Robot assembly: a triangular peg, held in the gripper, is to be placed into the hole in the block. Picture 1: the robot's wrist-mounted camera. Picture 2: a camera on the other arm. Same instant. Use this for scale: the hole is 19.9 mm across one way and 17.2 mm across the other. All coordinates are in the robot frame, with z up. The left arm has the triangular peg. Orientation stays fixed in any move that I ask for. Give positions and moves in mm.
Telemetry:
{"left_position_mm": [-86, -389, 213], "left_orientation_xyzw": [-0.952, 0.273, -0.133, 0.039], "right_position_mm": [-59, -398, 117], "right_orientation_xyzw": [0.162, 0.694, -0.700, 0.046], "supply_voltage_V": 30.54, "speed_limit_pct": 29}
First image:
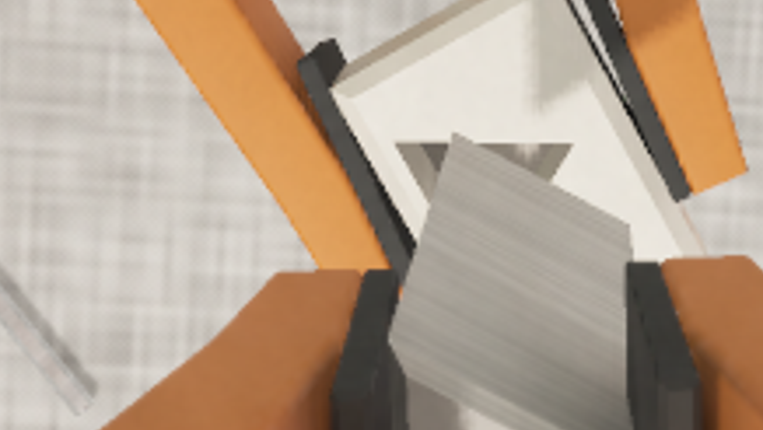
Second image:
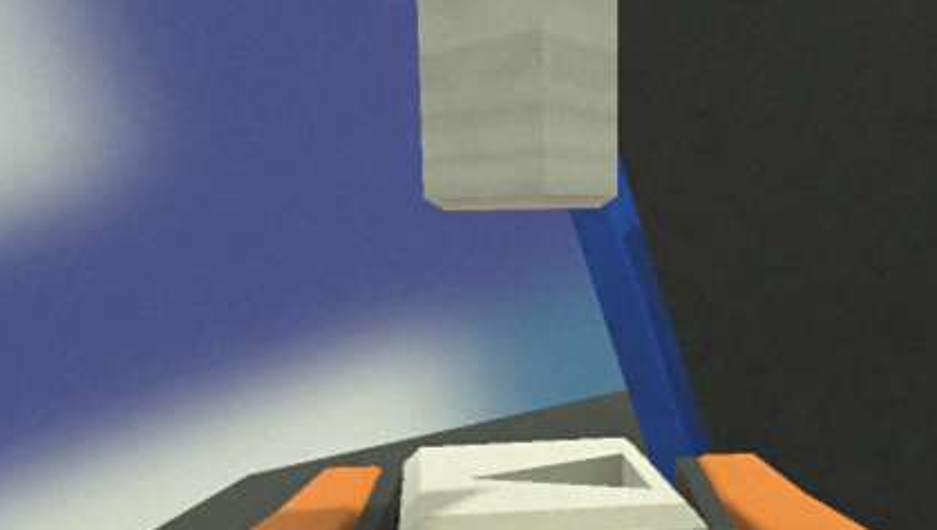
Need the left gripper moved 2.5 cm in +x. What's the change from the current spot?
[25, 0, 0]
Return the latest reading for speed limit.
29%
